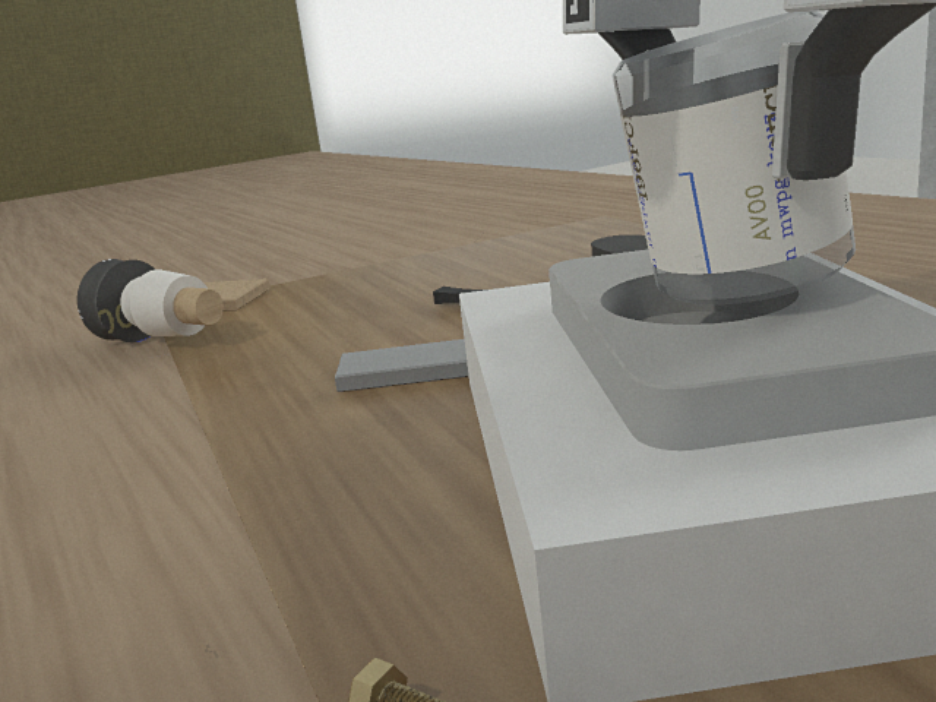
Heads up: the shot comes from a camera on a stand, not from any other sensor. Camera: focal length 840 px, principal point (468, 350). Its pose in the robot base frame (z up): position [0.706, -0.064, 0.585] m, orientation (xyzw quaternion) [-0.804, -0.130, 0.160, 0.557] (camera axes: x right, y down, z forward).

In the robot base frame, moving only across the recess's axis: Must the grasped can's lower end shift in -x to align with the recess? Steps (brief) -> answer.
Move right ≈ -12.3 mm, along [0.99, 0.12, 0.00]
Move away from the camera ≈ 0.0 mm, along [-0.12, 0.99, 0.00]
x: -12.3 × 0.99 + 0.0 × -0.12 = -12.2 mm
=> Yes
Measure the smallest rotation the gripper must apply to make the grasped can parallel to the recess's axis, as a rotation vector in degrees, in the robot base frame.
[-4, 8, 0]
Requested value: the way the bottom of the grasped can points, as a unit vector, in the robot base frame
[0.15, 0.07, -0.99]
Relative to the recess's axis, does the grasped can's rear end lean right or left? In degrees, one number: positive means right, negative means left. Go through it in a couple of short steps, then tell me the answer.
Bottom at (753, 271)
50 mm back along its center line: (713, 42)
If it were straight, that would be at (752, 34)
The difference has a component of 39.4 px left
At about 5.16 px/mm, that's 39.4 / 5.16 = 7.6 mm
Its rear end leans asin(7.6 / 50) = 9° that way, so its bottom points right
=> -9
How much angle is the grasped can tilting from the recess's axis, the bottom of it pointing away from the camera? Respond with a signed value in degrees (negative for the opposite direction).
+3
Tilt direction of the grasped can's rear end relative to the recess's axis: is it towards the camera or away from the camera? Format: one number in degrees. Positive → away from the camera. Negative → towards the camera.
-3
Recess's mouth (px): (696, 294)
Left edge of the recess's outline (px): (601, 297)
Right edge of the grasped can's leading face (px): (845, 255)
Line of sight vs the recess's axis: 73 degrees
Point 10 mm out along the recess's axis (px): (695, 251)
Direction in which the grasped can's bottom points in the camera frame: [0.27, 0.91, 0.32]
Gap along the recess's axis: 4.8 mm
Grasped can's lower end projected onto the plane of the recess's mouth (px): (753, 292)
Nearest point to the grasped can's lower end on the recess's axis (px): (696, 274)
